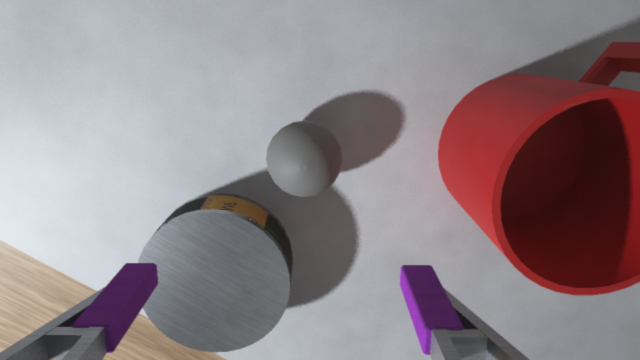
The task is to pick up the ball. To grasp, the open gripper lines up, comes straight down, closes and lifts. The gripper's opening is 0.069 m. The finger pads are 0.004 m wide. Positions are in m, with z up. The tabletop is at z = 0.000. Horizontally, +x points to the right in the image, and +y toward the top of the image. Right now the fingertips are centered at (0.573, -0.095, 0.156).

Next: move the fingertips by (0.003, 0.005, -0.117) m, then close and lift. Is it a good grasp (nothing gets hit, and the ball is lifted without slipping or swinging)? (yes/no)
no
